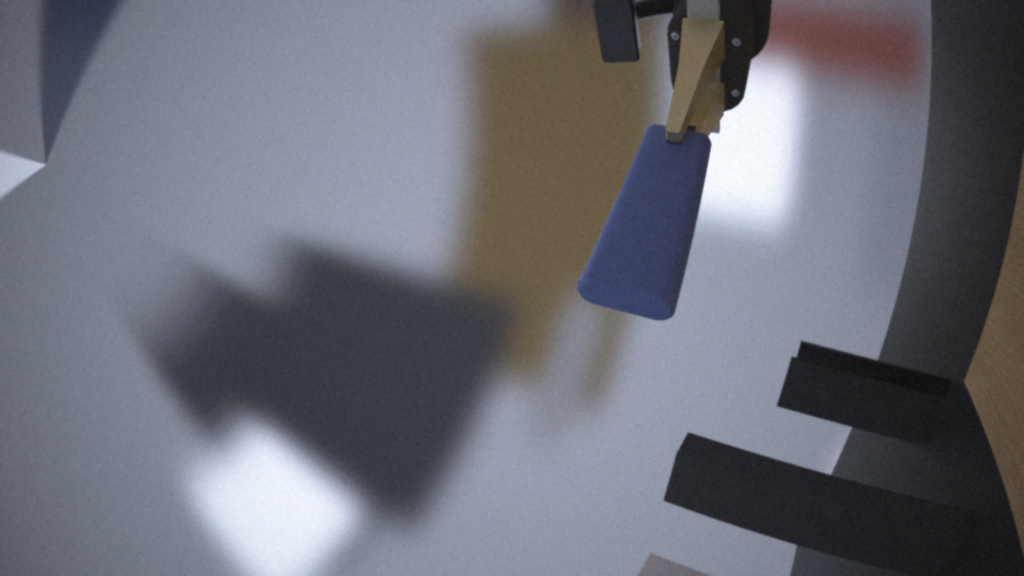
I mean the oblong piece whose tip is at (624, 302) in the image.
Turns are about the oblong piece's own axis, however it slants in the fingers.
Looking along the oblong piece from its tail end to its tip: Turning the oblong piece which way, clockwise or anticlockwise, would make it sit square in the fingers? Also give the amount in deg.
6 degrees clockwise

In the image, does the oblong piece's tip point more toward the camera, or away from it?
toward
